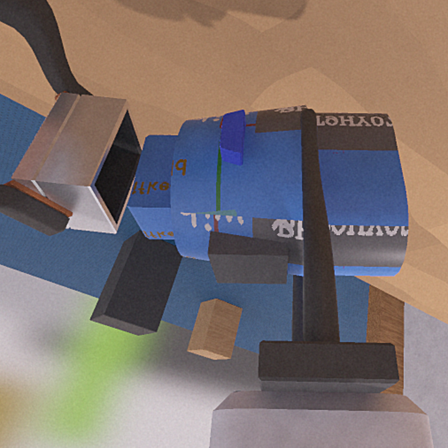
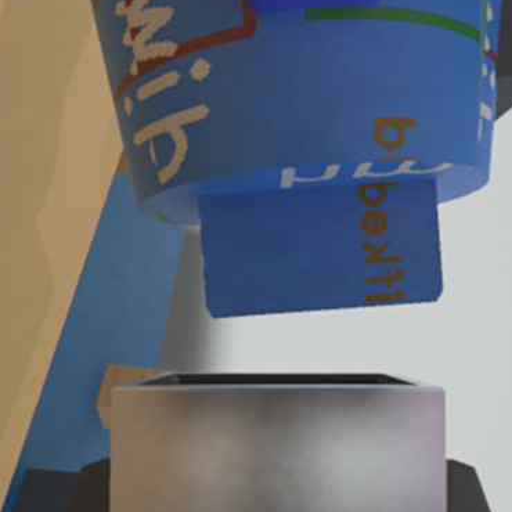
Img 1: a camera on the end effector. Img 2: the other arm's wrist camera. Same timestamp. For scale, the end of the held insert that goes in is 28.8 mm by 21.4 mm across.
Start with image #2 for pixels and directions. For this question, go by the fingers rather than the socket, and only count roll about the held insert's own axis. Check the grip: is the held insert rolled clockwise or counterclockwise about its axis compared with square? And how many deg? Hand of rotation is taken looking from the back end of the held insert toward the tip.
0°

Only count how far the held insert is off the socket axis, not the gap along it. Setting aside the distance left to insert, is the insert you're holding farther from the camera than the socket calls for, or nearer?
Farther

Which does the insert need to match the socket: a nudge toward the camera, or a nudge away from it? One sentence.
It needs a nudge toward the camera.

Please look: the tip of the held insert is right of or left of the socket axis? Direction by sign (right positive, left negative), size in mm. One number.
5.5

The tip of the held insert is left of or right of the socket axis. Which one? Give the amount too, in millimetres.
right, 5.5 mm

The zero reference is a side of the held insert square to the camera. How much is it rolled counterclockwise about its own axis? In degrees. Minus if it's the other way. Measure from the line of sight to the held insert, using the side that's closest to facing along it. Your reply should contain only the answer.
5

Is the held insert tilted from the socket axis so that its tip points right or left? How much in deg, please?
right, 4°

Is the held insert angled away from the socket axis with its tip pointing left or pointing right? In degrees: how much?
right, 4°

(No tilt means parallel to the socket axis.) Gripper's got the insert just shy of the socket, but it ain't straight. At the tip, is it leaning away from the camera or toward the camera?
Away

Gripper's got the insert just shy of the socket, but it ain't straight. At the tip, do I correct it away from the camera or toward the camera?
Toward

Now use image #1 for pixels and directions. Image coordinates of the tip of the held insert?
(145, 187)

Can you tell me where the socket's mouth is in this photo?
(122, 167)

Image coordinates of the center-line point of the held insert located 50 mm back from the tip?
(291, 189)

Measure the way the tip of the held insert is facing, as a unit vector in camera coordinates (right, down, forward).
[-1.00, -0.02, 0.01]

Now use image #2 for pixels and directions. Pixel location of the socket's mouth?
(278, 378)

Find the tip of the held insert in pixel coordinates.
(318, 310)

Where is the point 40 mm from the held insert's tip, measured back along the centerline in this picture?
(297, 19)

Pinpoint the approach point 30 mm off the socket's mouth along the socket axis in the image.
(278, 157)

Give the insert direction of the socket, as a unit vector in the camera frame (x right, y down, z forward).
[0.00, 1.00, -0.04]

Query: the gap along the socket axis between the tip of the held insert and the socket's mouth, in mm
9.3 mm

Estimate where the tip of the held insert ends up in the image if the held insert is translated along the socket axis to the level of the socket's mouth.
(318, 377)

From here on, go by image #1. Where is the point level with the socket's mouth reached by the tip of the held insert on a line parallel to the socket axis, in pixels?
(118, 184)
